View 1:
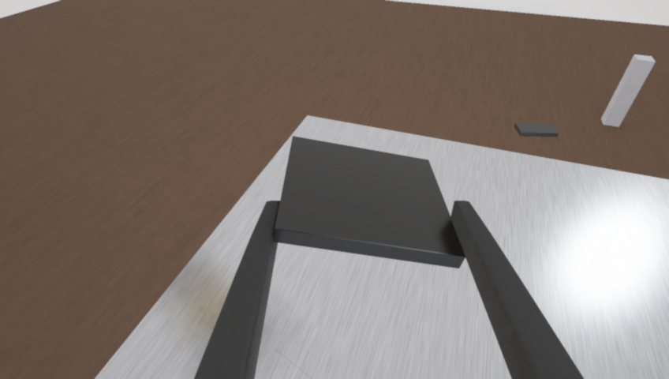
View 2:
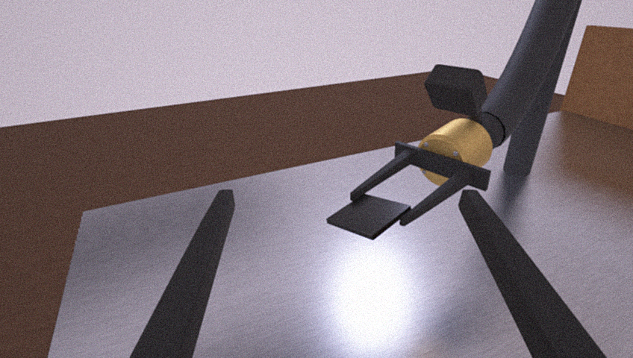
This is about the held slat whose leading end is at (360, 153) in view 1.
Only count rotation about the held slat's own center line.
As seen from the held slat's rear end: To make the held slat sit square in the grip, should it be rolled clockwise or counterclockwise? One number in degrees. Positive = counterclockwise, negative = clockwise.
11
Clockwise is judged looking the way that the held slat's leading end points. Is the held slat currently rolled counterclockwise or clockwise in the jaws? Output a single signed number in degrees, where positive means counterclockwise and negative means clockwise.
-11
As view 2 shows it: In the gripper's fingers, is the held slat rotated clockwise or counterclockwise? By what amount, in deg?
Counterclockwise, 11°
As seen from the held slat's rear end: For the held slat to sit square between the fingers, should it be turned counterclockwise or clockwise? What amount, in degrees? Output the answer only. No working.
Counterclockwise, 11°
